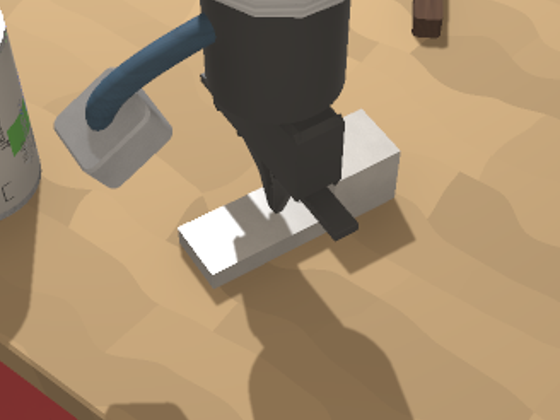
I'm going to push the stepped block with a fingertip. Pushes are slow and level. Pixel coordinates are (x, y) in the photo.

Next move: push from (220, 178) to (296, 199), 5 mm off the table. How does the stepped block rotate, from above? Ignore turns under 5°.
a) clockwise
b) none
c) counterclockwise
c
